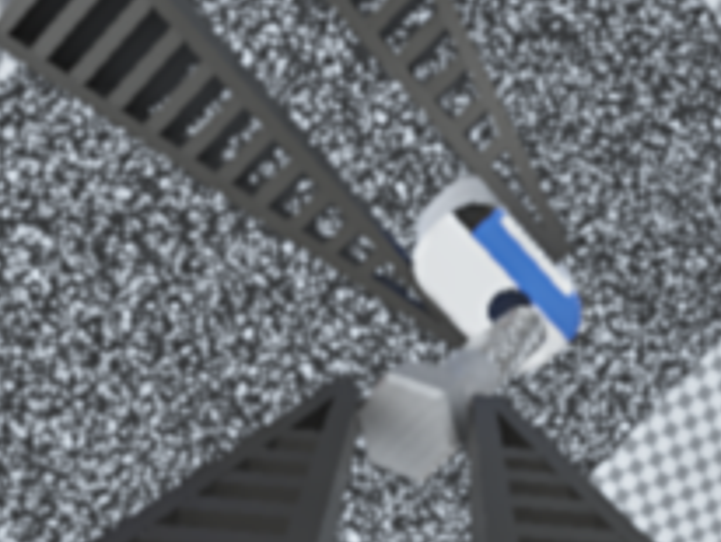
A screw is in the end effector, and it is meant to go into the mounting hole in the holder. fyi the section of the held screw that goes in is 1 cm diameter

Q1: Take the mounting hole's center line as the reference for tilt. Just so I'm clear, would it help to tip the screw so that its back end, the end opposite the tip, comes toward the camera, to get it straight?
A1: No
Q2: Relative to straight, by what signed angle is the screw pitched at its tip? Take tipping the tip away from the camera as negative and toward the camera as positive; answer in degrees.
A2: -6.5°
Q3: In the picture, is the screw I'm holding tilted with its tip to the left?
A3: No
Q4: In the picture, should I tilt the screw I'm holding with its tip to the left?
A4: Yes
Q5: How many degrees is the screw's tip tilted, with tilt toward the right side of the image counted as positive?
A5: 19.6°
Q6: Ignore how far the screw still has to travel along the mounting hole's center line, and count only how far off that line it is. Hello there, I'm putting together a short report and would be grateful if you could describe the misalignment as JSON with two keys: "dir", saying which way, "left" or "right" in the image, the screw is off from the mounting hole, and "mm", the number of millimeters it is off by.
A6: {"dir": "right", "mm": 2.1}
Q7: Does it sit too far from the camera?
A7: Yes.
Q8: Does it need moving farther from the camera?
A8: No.
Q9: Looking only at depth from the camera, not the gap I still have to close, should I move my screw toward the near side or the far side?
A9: Toward the near side.
